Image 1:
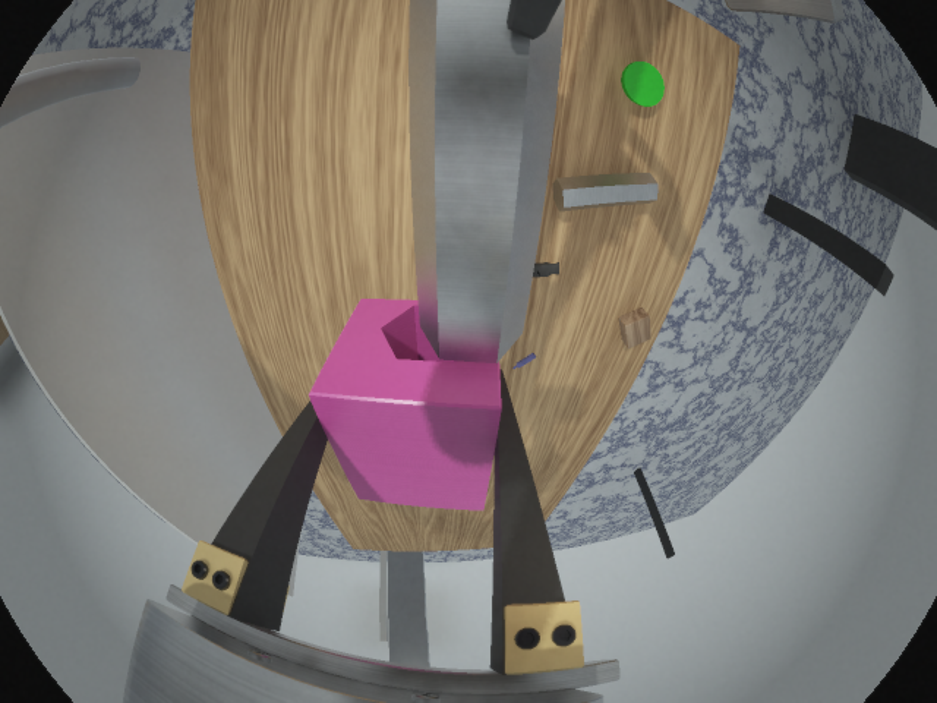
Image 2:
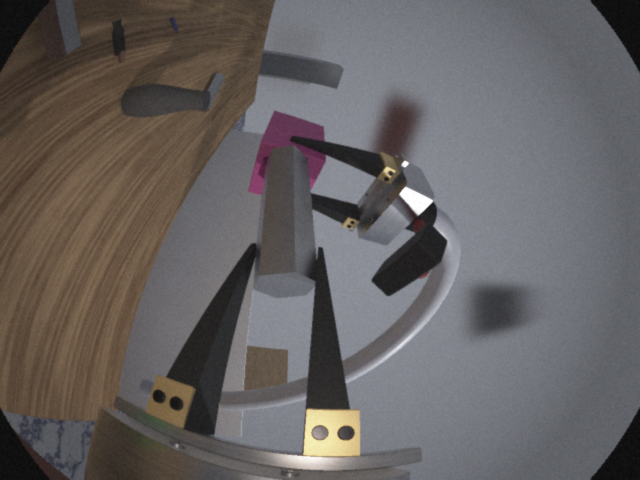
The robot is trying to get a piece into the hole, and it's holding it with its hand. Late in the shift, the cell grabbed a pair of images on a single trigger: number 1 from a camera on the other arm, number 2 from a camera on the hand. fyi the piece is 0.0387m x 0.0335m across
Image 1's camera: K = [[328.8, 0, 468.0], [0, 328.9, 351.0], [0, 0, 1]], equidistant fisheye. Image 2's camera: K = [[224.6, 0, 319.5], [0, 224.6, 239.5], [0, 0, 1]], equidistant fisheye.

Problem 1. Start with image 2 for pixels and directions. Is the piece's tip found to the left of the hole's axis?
No

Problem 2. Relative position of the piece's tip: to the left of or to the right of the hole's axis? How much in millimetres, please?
Right, 6 mm

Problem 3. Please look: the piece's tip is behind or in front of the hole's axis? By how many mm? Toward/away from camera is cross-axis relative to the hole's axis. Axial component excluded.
In front, 15 mm

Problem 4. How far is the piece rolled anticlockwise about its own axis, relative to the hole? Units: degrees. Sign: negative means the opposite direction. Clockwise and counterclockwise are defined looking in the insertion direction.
-1

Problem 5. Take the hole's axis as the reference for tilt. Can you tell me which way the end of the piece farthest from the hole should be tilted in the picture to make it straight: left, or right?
Left

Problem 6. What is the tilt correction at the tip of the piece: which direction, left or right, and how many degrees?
Right, 5°
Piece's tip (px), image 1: (471, 329)
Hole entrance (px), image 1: (432, 330)
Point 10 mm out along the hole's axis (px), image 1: (431, 308)
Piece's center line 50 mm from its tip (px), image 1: (477, 198)
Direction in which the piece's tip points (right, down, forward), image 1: [-0.03, 0.72, 0.69]
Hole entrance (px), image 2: (278, 170)
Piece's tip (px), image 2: (286, 162)
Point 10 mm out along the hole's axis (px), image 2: (277, 177)
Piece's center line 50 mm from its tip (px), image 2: (285, 200)
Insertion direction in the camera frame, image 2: [-0.01, -0.80, 0.60]
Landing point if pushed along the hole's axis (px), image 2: (287, 159)
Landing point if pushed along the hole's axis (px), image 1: (470, 338)

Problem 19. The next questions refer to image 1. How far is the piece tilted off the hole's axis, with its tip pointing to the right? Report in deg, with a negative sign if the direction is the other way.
0
